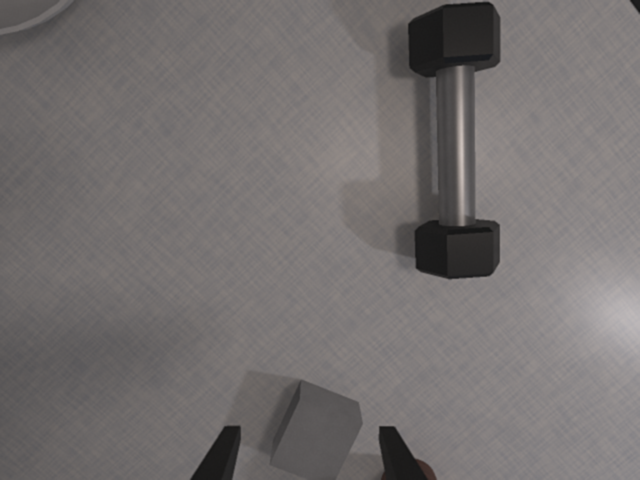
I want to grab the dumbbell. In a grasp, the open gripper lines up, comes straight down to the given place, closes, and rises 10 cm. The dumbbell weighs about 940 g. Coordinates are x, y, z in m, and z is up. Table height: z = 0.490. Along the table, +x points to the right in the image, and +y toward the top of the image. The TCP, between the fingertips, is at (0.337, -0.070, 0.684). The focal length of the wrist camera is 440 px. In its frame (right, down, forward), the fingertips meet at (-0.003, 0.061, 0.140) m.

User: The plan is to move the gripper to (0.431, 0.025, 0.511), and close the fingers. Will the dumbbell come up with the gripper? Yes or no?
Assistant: Yes

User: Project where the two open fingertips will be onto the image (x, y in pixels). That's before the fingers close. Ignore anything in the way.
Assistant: (418, 146) and (483, 147)

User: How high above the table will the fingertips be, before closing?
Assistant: 0.021 m
